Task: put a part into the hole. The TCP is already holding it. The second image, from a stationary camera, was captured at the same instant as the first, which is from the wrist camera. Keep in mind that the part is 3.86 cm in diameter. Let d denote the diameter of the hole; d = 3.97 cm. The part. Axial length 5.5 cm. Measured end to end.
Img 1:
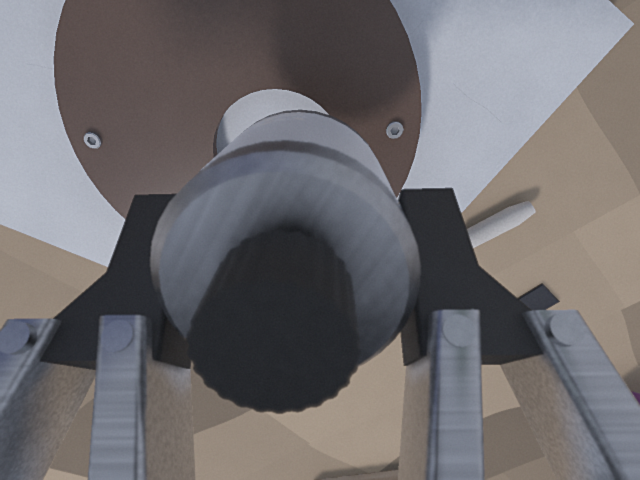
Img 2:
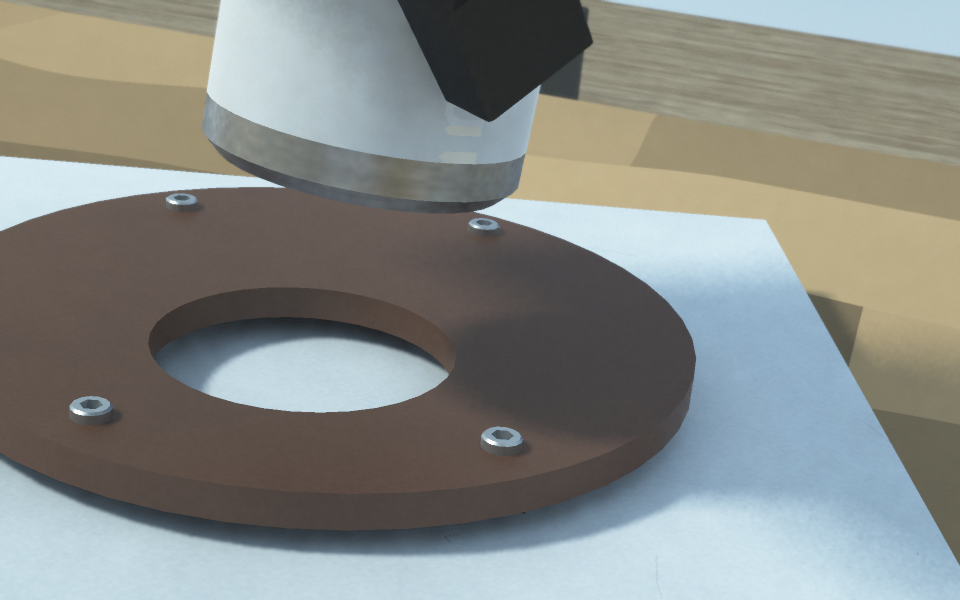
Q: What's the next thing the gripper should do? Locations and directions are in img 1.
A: Tilt the part's rear end 2° to the right and 7° away from the viewer, pivoting on its leading end. Move the part 7.8 mm to the left and 3.3 mm away from the viewer. Then push it straight in.
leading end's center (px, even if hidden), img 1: [302, 192]
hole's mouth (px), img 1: [278, 157]
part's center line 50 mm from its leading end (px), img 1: [278, 323]
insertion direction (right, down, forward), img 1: [0.01, -0.55, 0.83]
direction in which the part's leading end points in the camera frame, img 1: [0.01, -0.44, 0.90]
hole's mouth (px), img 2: [303, 344]
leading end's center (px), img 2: [359, 168]
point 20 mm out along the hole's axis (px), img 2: [312, 199]
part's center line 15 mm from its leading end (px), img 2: [381, 46]
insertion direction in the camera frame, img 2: [-0.10, 0.92, 0.37]
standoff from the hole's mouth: 26.5 mm
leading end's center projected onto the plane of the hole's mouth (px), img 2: [344, 368]
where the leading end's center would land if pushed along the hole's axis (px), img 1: [305, 152]
